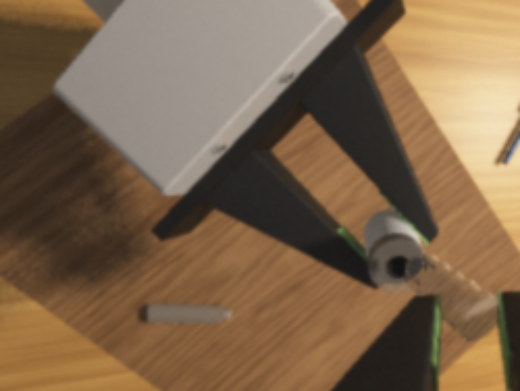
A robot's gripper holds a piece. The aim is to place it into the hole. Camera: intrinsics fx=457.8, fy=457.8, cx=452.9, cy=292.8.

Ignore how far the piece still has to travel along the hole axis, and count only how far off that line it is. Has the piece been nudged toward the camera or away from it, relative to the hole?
Toward it
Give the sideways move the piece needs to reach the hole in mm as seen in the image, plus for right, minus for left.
-6.1 mm
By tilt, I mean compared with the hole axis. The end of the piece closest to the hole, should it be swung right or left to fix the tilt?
It should be swung right.
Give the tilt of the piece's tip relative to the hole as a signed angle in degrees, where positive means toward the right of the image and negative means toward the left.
-13°
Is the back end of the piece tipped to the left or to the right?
right
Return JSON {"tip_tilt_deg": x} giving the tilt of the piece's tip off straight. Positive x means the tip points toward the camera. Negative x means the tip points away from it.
{"tip_tilt_deg": -7}
